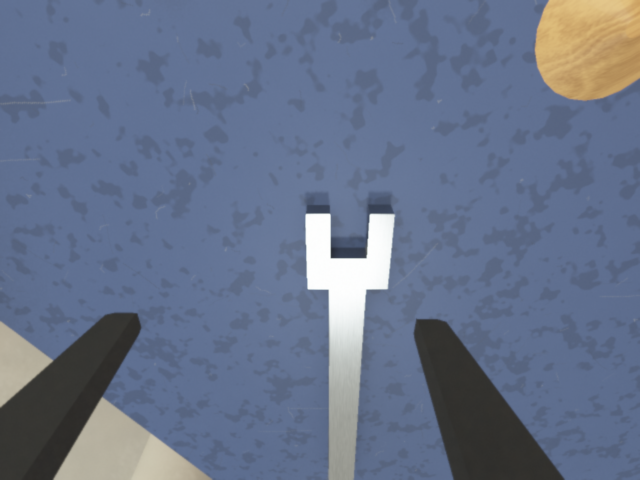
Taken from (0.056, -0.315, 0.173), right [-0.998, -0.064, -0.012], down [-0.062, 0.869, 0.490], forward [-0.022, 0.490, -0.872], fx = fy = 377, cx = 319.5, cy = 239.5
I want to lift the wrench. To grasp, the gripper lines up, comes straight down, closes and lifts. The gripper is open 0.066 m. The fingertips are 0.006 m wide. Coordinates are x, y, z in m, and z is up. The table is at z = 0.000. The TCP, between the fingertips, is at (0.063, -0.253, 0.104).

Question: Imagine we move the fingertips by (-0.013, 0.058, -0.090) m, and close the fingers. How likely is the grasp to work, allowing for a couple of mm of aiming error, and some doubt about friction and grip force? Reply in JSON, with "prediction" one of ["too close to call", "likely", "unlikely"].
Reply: {"prediction": "unlikely"}
